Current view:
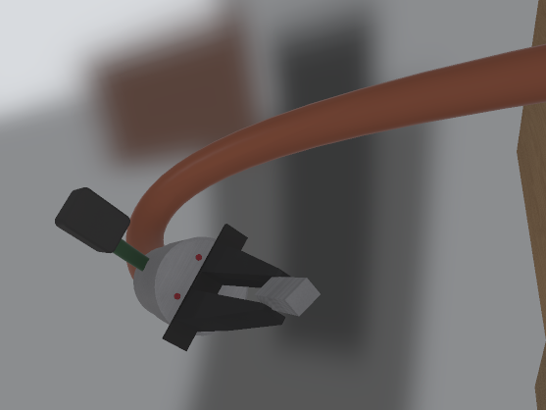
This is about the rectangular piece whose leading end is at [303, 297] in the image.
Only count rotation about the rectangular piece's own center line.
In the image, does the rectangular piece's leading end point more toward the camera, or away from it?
toward
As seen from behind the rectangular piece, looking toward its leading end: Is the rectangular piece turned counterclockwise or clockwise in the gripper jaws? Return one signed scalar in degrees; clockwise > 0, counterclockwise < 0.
-17
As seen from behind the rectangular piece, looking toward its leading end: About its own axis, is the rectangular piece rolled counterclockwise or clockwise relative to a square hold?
counterclockwise
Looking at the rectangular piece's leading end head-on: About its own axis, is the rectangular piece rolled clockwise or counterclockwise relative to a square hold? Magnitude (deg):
17° clockwise
